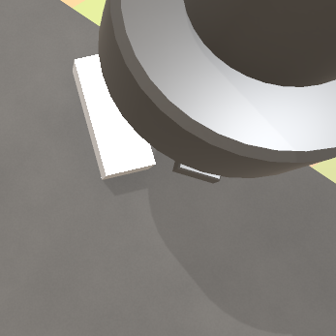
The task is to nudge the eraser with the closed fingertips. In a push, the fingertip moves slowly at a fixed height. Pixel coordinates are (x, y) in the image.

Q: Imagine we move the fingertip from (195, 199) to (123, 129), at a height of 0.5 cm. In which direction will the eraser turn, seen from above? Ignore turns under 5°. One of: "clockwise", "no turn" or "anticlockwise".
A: clockwise
